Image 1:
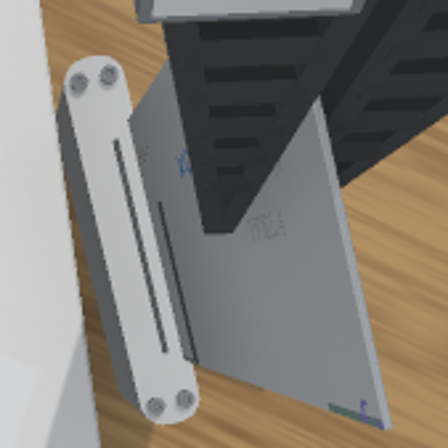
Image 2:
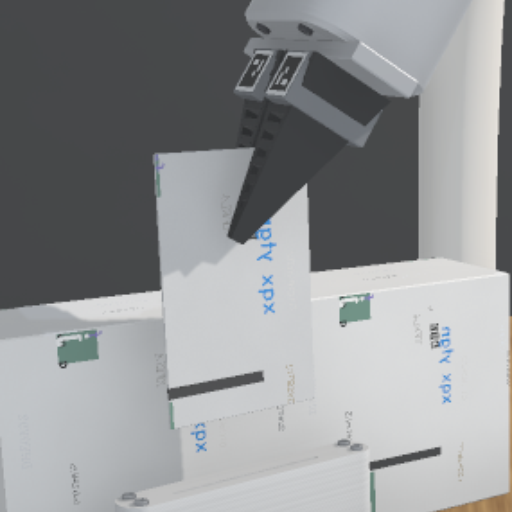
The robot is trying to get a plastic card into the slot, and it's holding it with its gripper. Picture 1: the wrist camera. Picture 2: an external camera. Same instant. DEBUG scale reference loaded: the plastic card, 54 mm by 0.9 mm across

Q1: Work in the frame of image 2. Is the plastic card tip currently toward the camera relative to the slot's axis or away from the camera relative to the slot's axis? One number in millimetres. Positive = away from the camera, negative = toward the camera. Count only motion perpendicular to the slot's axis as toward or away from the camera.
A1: 0.0
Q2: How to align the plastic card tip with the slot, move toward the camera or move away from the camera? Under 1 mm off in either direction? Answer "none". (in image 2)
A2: none
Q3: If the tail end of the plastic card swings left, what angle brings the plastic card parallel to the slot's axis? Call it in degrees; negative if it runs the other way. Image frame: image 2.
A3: 0.0
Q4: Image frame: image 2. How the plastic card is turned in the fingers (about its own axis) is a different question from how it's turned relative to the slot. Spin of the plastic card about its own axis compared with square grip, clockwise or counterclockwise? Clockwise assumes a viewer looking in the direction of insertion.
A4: Counterclockwise
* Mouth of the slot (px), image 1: (140, 247)
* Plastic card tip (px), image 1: (157, 240)
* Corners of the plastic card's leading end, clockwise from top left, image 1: (128, 126), (132, 125), (186, 353), (182, 354)
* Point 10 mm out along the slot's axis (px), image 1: (148, 244)
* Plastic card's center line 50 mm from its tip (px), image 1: (225, 213)
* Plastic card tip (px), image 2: (245, 413)
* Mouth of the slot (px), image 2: (248, 474)
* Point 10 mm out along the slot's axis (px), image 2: (246, 445)
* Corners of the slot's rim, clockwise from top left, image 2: (174, 492), (313, 457), (316, 458), (176, 493)
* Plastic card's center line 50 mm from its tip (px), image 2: (238, 262)
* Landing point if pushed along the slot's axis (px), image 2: (247, 474)
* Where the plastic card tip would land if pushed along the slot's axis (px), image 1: (140, 247)
